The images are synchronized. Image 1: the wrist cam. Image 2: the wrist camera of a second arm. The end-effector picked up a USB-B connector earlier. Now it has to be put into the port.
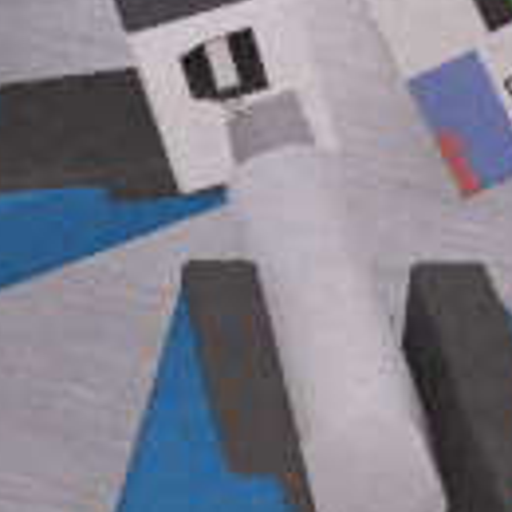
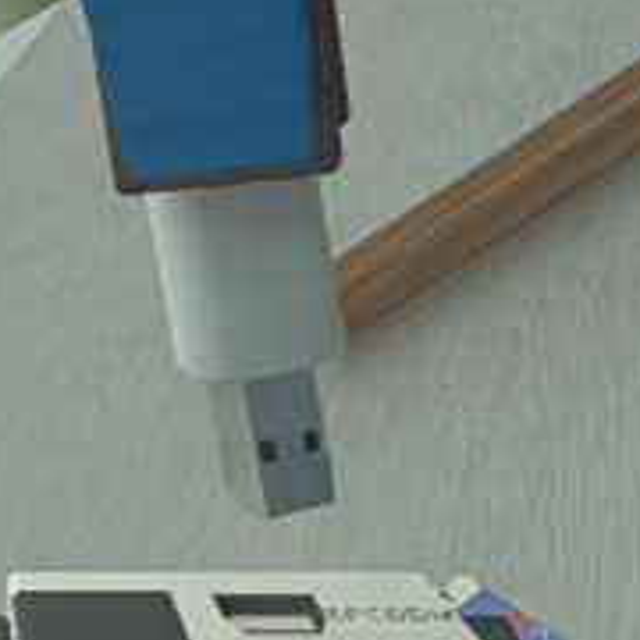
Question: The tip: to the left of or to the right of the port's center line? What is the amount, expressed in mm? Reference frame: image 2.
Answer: right, 0.8 mm
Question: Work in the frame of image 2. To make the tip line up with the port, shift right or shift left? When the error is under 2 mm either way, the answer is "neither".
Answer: neither
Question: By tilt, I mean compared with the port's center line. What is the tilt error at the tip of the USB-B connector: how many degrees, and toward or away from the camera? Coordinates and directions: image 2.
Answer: 5° away from the camera
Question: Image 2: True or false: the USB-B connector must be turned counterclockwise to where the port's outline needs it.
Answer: False
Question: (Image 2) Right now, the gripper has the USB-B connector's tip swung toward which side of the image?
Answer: Right
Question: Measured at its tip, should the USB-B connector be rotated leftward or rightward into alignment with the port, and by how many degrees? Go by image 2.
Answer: Leftward, 11°
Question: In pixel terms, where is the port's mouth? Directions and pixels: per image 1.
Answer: [223, 68]
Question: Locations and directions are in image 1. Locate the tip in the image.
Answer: [271, 134]
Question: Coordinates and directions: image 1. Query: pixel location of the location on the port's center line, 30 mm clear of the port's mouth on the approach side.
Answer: [295, 303]
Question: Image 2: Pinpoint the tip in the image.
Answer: [286, 496]
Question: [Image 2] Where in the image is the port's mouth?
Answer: [272, 613]
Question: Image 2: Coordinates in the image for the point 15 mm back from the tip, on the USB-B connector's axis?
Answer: [255, 322]
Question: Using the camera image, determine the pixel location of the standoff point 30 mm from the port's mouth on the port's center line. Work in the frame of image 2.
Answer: [284, 248]
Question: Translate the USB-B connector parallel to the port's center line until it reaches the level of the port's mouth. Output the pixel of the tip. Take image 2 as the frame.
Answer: [283, 600]
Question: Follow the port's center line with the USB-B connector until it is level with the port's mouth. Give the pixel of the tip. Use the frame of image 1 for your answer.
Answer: [250, 72]
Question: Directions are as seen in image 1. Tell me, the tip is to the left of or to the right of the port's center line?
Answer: right
